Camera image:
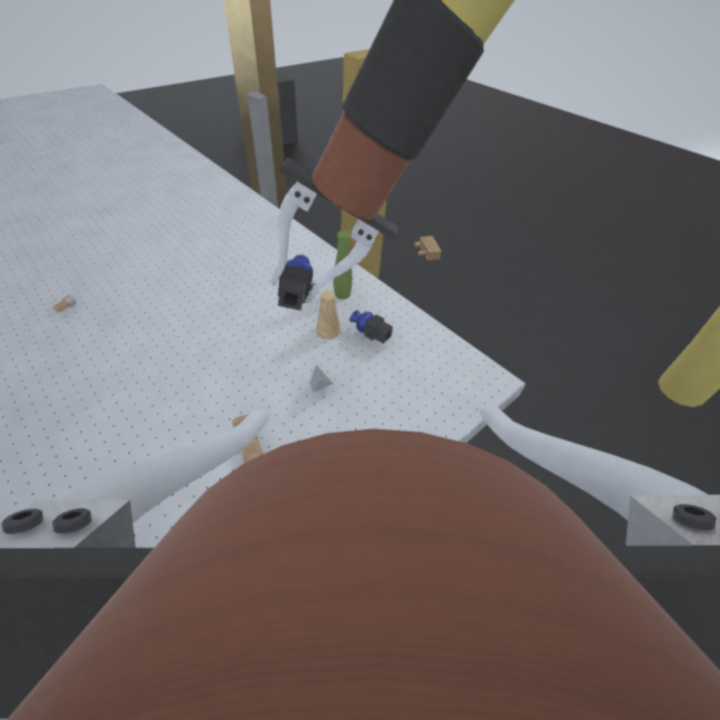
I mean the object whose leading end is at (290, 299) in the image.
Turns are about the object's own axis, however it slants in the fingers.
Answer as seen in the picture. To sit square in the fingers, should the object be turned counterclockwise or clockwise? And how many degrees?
18° clockwise

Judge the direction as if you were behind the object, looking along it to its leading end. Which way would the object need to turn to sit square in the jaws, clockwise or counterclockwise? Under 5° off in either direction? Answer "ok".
counterclockwise

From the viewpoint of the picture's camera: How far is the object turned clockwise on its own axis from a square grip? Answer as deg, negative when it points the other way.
-18

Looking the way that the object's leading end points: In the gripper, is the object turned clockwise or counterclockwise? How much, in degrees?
18° clockwise
